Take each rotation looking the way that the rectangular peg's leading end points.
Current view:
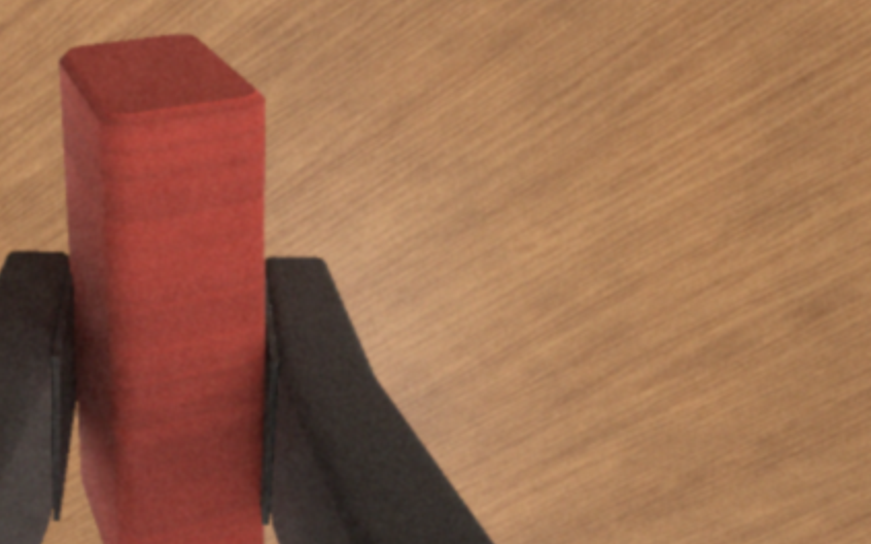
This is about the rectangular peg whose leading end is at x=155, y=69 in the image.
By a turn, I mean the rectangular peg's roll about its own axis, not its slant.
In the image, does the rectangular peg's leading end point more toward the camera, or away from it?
Toward
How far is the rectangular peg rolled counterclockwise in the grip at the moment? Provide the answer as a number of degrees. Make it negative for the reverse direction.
-18
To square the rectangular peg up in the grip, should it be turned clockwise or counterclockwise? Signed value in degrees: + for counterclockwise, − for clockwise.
18
